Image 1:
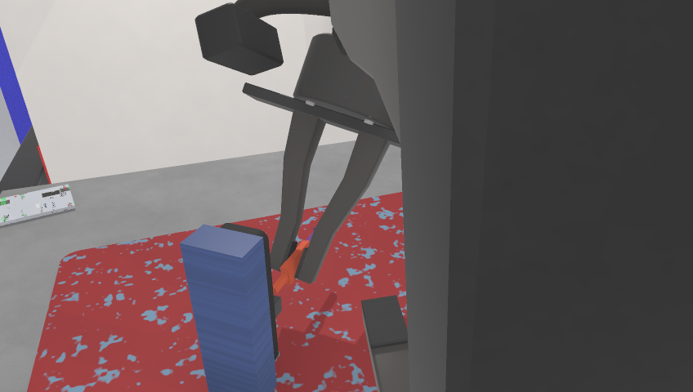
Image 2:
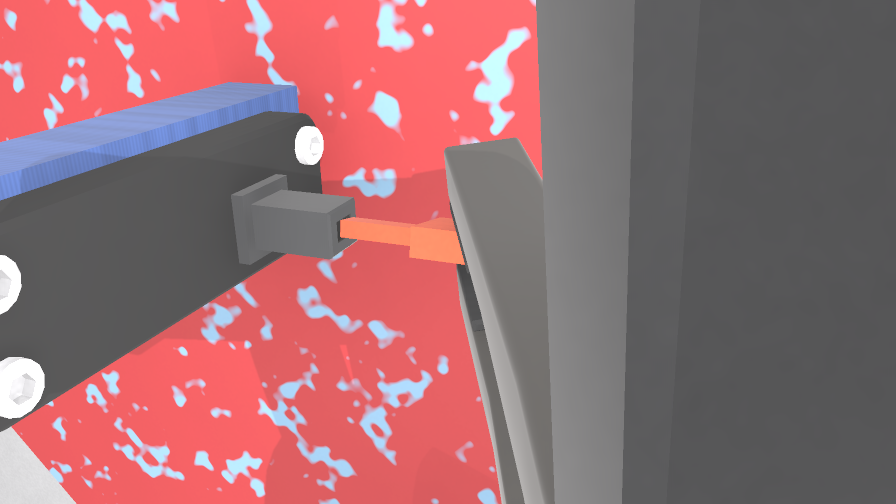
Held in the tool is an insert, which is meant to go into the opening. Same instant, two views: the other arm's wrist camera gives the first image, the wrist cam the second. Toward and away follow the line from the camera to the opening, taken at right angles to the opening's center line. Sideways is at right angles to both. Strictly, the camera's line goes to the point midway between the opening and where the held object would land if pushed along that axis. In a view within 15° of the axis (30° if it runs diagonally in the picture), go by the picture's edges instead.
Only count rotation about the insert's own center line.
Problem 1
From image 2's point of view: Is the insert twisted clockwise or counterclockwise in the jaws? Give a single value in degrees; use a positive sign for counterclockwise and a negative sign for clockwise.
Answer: -22
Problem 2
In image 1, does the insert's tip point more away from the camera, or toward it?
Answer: Toward
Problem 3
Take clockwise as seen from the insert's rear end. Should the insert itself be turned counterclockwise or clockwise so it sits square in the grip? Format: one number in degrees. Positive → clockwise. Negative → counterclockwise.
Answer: -22
